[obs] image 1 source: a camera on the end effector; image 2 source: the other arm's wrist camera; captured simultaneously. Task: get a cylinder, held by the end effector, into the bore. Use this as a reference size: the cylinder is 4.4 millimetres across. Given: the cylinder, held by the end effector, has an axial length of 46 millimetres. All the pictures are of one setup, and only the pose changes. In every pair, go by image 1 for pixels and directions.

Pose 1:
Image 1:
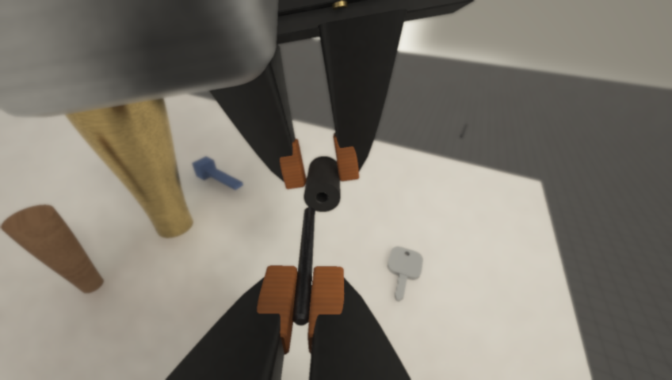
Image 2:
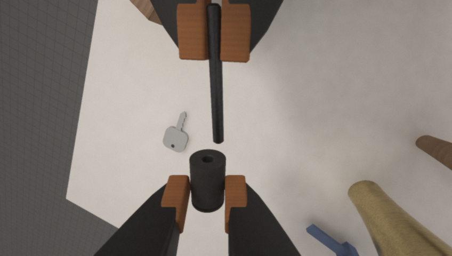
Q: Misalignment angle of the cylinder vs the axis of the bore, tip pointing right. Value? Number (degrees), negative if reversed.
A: -2
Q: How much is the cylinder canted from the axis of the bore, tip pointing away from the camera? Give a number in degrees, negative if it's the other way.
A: 3
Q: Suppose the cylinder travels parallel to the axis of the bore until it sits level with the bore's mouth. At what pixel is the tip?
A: [311, 197]

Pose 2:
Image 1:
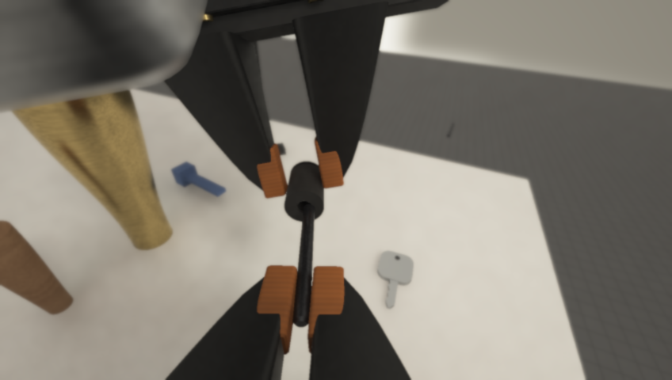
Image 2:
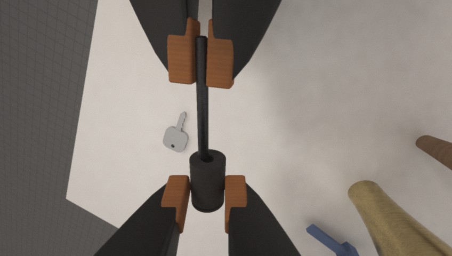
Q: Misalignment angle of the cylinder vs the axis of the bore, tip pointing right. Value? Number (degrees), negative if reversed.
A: 0
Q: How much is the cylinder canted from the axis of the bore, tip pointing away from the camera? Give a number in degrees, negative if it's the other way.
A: 0
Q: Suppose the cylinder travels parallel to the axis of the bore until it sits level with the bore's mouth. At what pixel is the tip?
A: [309, 207]

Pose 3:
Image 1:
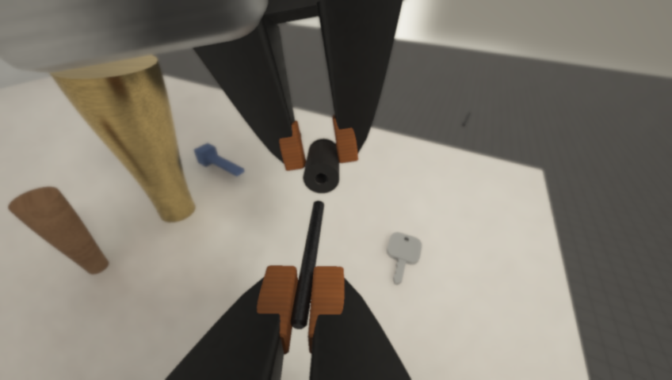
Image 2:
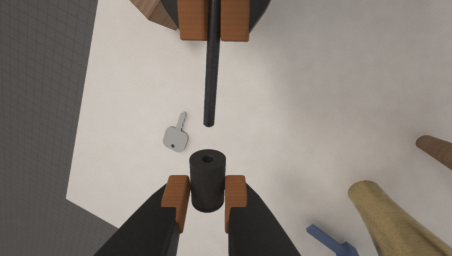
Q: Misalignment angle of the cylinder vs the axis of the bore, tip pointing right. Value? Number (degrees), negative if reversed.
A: 3
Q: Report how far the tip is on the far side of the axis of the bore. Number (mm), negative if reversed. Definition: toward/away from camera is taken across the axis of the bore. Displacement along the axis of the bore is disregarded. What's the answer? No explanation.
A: 1.5
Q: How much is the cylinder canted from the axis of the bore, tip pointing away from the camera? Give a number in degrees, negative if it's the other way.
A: -2
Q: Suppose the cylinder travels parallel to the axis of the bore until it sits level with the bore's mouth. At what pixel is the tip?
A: [321, 181]

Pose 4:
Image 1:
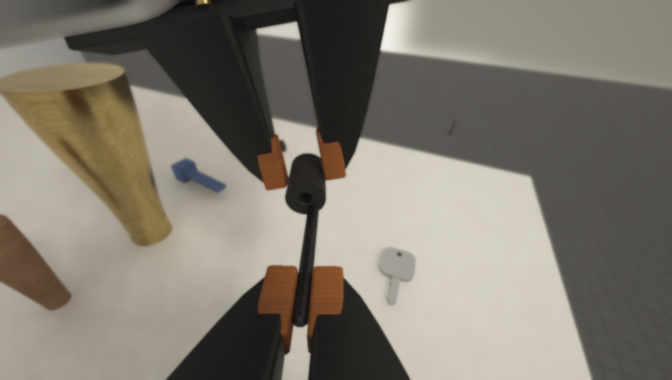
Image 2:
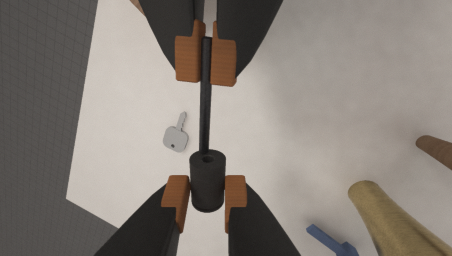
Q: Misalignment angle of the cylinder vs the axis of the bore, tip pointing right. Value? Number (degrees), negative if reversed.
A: 2
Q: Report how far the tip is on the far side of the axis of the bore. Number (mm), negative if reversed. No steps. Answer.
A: 3.7
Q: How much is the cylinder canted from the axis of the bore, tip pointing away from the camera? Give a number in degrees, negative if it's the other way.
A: 0
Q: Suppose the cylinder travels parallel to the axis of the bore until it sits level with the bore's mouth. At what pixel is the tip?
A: [313, 207]
